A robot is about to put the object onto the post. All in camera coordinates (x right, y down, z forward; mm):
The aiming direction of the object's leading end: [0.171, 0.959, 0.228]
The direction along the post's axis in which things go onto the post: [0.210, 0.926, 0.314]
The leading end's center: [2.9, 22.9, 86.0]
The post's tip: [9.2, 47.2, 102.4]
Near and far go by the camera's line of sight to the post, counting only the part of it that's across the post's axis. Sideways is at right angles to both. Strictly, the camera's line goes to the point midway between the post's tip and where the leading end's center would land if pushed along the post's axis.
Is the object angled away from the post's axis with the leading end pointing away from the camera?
no
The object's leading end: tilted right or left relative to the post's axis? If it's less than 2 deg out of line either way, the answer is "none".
left
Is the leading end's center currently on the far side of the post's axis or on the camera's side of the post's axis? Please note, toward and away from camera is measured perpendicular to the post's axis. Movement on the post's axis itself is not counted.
camera's side
